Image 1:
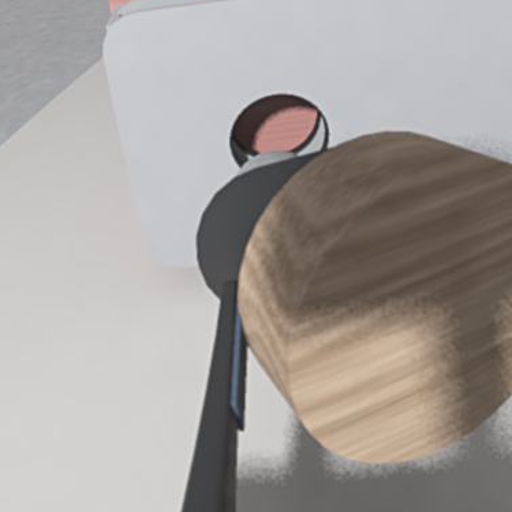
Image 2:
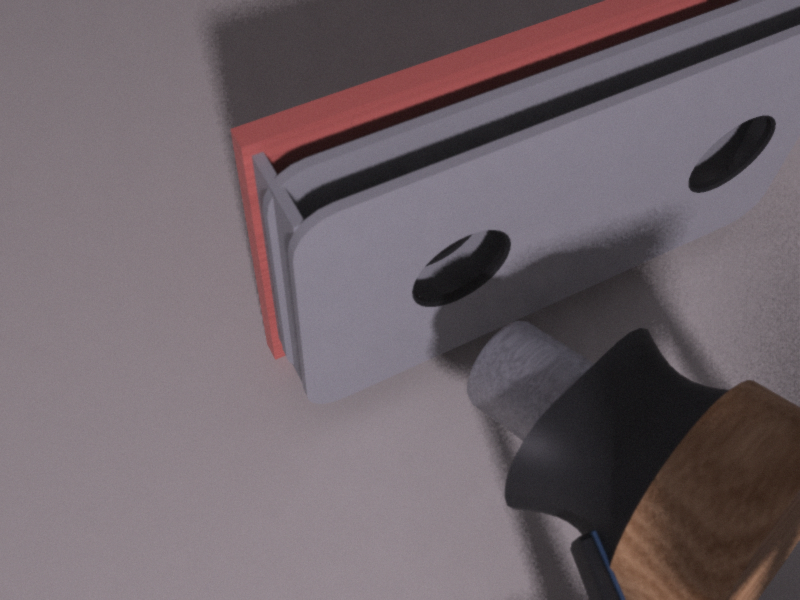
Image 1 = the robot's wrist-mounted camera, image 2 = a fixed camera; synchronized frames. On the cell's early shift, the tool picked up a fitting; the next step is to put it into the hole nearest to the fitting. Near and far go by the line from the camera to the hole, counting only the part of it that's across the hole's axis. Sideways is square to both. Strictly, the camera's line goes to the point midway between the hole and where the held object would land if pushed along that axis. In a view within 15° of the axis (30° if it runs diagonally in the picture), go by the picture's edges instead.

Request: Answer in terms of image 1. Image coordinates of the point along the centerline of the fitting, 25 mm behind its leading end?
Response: x=310, y=224

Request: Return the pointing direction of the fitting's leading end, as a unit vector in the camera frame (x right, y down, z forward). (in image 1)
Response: [-0.43, -0.17, 0.89]

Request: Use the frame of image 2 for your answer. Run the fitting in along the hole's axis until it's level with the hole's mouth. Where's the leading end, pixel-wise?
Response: x=443, y=279

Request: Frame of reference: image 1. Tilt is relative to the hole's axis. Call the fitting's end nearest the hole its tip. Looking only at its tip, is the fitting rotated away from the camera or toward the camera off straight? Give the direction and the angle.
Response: Away from the camera, 12°

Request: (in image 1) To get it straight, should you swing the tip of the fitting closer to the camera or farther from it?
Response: closer

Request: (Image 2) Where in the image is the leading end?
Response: x=499, y=362

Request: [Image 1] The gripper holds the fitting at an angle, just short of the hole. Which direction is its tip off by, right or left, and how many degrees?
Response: Left, 18 degrees

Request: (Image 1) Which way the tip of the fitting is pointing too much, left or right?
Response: It points too much to the left.

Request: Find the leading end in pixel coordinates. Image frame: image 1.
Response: x=272, y=195

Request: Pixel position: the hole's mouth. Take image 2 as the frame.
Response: x=462, y=269

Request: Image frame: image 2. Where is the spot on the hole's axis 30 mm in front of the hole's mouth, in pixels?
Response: x=518, y=353

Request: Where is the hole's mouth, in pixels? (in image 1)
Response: x=279, y=139

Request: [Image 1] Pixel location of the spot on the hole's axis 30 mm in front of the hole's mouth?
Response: x=293, y=190

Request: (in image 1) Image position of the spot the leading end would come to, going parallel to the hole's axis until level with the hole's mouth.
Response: x=261, y=144

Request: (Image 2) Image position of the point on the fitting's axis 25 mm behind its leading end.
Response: x=575, y=413
